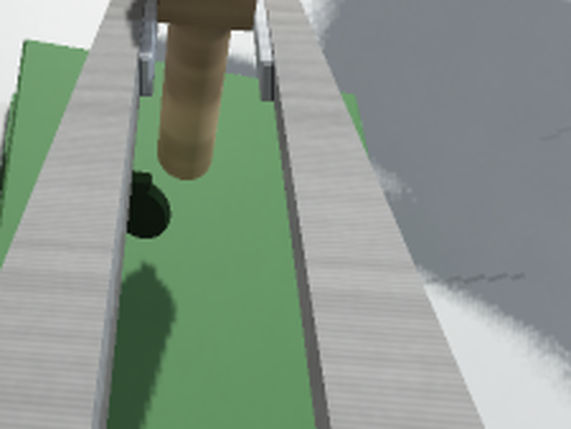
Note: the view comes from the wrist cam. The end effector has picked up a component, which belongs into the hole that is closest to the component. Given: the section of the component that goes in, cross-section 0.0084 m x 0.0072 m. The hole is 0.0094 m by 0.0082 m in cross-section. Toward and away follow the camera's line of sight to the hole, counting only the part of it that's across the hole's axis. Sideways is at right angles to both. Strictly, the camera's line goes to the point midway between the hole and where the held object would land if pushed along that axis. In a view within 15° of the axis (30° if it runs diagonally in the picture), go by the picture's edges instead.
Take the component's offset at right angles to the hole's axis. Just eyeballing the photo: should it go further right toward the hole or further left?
It should go further left.

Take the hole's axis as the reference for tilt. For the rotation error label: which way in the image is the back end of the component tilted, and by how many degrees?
Left, 7.8°

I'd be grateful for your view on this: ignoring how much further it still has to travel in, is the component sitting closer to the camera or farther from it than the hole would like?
farther

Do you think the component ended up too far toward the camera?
No

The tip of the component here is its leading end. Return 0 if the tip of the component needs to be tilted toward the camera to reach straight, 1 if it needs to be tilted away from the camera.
0

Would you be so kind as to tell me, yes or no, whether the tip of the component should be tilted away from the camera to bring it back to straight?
No

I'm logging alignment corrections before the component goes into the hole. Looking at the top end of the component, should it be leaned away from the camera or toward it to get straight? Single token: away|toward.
away
